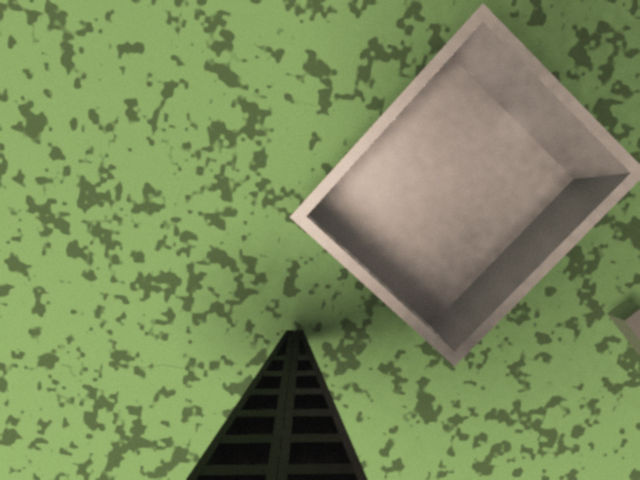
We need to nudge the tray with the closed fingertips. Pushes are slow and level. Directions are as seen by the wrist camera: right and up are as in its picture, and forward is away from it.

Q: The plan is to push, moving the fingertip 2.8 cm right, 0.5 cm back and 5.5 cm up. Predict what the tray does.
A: It slides, and turns clockwise by about 10° (seen from above).
